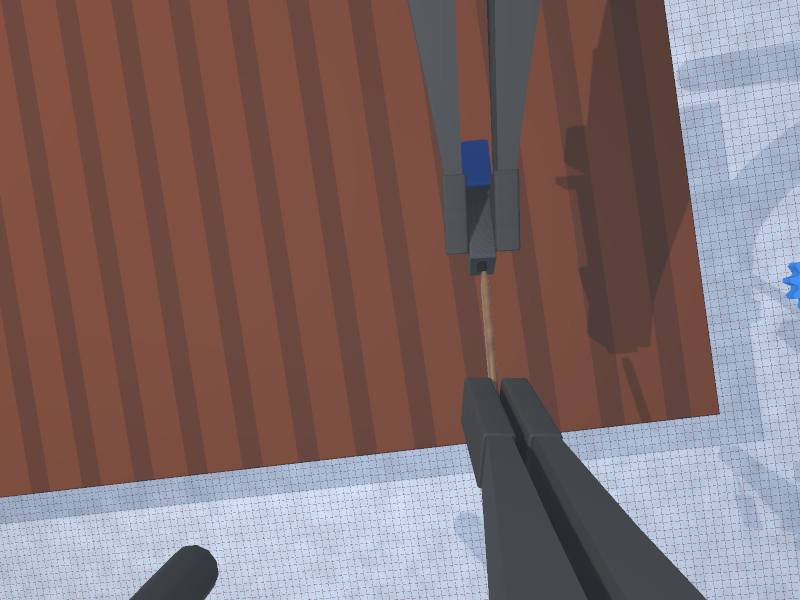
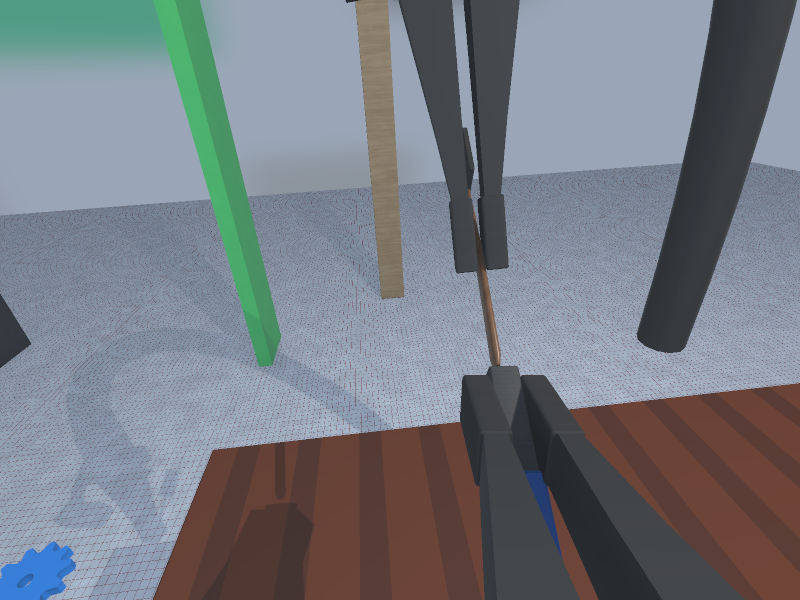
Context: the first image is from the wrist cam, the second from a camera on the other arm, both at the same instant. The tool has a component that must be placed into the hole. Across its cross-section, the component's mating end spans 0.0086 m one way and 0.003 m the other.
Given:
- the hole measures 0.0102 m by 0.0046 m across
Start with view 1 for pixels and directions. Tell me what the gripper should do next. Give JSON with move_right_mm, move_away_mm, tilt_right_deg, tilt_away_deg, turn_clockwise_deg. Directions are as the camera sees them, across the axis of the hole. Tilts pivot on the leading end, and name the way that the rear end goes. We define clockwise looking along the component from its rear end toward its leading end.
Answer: {"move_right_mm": -0.3, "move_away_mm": 0.0, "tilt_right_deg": 0, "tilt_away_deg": 0, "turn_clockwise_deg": 0}
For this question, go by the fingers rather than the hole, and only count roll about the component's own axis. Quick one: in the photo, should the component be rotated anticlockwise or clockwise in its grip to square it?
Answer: It should be rotated clockwise in its grip.
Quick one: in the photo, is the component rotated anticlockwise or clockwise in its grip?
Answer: It's rotated anticlockwise in its grip.
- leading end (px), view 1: [483, 273]
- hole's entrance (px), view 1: [482, 266]
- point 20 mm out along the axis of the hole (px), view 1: [486, 310]
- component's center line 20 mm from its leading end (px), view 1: [487, 318]
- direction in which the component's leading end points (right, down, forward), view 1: [0.01, -0.92, 0.39]
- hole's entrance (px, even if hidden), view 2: [499, 375]
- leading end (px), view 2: [497, 367]
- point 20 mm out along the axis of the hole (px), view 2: [491, 330]
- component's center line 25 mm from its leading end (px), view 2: [488, 314]
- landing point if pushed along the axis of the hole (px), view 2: [498, 375]
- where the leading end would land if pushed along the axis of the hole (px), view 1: [483, 266]
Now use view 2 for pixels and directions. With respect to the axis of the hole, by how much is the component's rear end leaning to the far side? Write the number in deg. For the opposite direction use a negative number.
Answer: 0
